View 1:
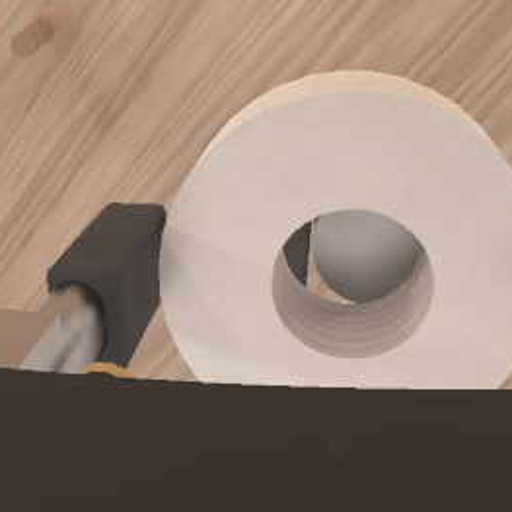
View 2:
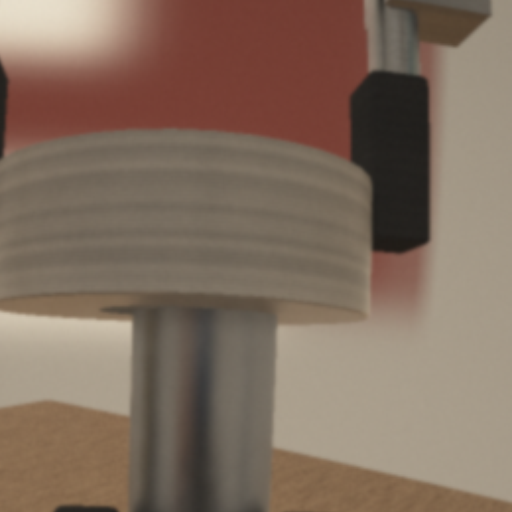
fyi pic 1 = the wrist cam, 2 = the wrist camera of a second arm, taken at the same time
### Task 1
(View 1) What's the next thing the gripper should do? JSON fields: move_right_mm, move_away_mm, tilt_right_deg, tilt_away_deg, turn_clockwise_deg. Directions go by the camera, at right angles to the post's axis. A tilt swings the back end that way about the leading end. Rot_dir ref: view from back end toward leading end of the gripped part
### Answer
{"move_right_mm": 3.8, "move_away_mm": 1.7, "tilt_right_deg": 0, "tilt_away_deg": 0, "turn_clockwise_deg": 0}

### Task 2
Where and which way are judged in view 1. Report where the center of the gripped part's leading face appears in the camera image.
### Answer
[352, 239]

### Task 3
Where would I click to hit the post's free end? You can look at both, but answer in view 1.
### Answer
[375, 247]

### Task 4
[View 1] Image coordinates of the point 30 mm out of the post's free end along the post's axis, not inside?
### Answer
[383, 330]

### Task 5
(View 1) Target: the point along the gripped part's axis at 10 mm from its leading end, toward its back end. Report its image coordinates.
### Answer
[352, 262]

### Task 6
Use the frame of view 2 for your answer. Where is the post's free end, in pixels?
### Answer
[205, 313]

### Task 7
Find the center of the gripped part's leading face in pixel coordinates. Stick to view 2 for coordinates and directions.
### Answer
[177, 312]

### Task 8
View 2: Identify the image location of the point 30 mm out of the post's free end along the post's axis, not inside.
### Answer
[210, 113]

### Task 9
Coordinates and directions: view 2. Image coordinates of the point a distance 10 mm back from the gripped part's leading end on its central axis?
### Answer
[179, 243]

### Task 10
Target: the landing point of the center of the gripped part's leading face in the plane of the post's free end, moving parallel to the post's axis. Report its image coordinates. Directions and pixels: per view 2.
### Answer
[177, 313]

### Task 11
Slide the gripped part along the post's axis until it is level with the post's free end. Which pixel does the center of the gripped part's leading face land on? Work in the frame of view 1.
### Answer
[352, 239]

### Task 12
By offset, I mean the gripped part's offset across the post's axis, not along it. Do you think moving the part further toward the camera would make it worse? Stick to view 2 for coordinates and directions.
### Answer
No

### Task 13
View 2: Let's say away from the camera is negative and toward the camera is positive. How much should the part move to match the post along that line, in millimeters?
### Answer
+1.1 mm
